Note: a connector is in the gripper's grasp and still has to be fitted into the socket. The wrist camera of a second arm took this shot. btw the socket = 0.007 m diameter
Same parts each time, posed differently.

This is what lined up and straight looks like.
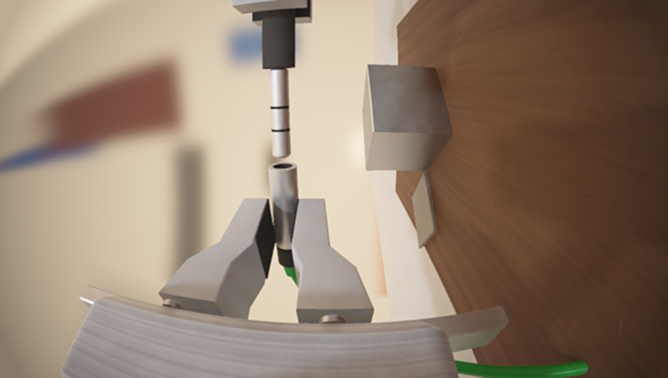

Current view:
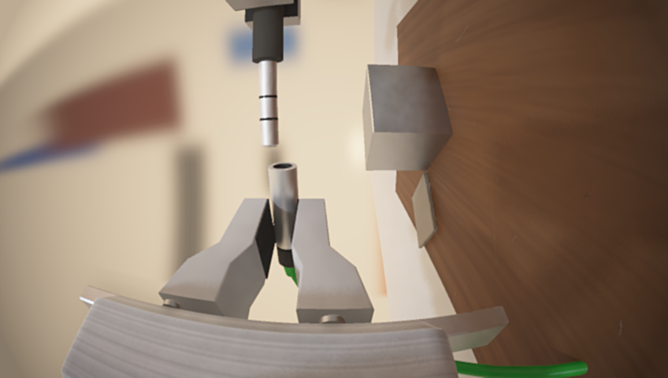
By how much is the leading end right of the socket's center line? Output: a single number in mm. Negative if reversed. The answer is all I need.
-3.9

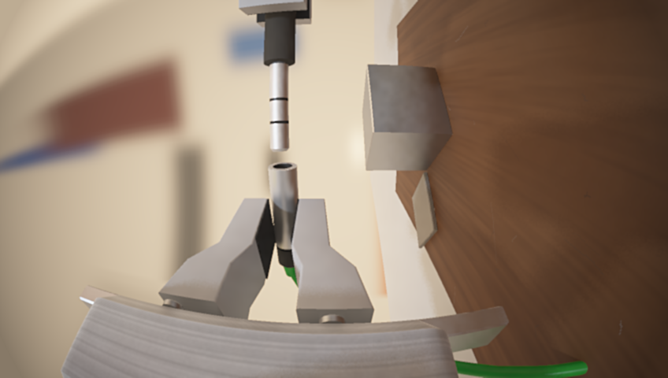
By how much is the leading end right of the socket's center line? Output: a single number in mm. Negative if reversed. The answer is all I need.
-0.6
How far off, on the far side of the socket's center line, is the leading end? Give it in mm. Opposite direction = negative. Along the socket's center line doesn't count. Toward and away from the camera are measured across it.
-2.5

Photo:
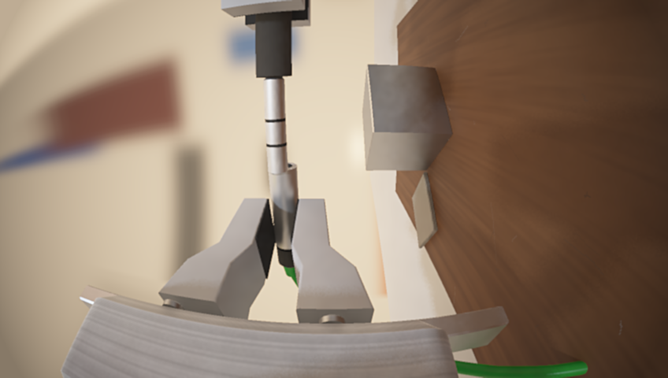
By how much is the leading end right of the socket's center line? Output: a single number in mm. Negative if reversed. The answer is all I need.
-1.6
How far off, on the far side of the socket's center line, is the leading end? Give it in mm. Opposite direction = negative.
-8.0

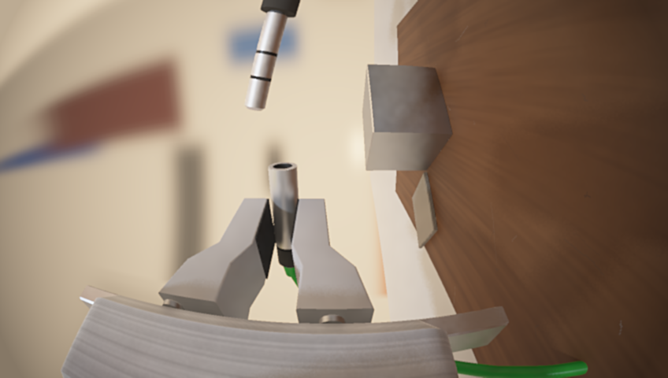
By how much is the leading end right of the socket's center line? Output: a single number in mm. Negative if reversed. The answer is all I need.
-8.0
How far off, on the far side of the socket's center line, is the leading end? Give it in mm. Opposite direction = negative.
-7.8

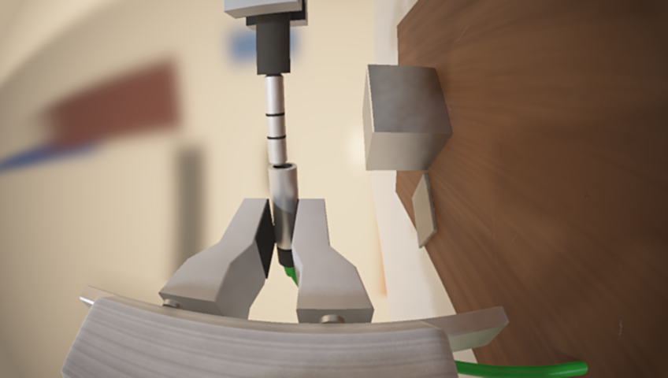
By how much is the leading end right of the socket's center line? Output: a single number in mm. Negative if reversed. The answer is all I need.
-1.4
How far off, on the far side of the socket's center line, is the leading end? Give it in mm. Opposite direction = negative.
-0.8

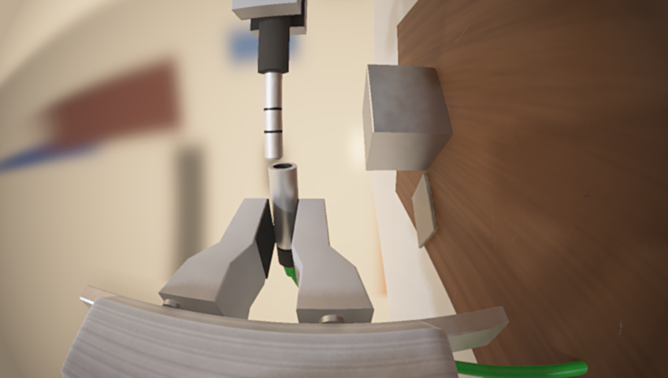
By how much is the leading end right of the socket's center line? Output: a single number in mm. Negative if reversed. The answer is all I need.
-2.8
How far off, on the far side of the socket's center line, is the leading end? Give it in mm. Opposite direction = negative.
-0.4

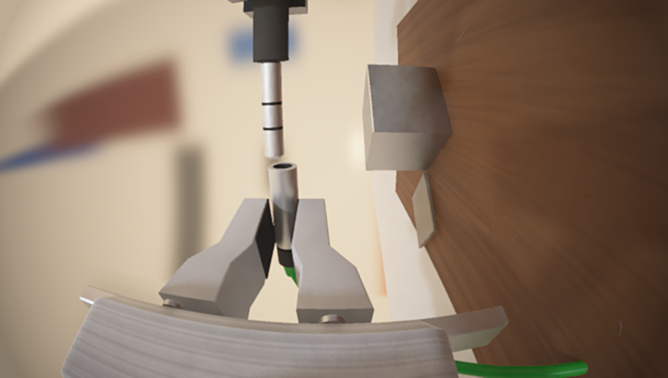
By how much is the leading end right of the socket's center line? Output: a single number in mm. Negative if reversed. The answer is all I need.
-2.5
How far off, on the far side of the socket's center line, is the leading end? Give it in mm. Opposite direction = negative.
-6.6
